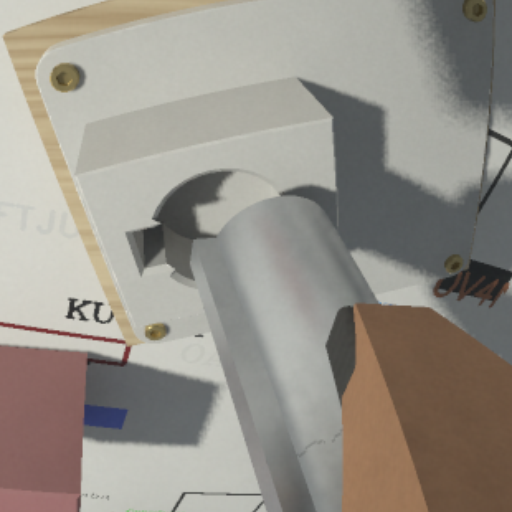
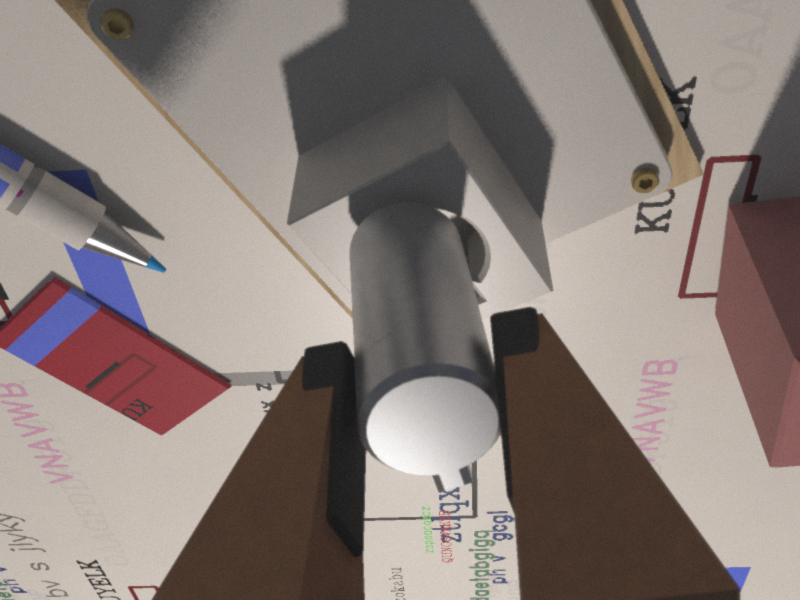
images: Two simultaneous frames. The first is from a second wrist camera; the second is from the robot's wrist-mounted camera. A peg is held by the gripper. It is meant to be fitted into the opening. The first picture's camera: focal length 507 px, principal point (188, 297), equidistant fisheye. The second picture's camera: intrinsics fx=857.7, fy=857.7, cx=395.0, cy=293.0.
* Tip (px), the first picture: (269, 240)
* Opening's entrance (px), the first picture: (223, 234)
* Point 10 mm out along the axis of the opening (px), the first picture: (233, 272)
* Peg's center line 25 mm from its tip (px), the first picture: (329, 370)
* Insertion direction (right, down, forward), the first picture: [-0.09, -0.66, 0.75]
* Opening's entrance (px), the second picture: (424, 259)
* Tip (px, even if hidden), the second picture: (405, 249)
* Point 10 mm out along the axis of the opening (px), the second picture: (424, 297)
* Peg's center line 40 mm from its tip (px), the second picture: (428, 397)
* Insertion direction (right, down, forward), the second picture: [0.02, -0.69, 0.73]
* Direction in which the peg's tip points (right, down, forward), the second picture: [-0.07, -0.55, 0.83]
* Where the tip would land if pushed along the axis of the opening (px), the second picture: (405, 234)
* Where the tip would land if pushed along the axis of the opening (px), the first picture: (264, 226)
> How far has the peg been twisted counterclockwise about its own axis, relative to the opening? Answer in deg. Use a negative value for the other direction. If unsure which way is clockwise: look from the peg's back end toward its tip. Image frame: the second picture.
-16
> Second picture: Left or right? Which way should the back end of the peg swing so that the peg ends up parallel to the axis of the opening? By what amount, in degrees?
Left, 5°
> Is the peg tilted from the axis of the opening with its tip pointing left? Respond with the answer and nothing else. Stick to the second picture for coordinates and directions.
Yes
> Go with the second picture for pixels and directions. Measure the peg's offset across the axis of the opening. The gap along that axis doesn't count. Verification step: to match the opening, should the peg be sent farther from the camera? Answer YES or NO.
YES
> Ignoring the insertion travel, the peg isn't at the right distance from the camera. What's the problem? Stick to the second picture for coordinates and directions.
It's too close to the camera.
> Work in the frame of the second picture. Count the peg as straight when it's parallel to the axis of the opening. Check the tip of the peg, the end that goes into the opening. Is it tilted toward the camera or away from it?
Away from it
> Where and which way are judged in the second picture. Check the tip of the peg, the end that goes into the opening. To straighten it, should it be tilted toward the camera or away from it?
Toward the camera
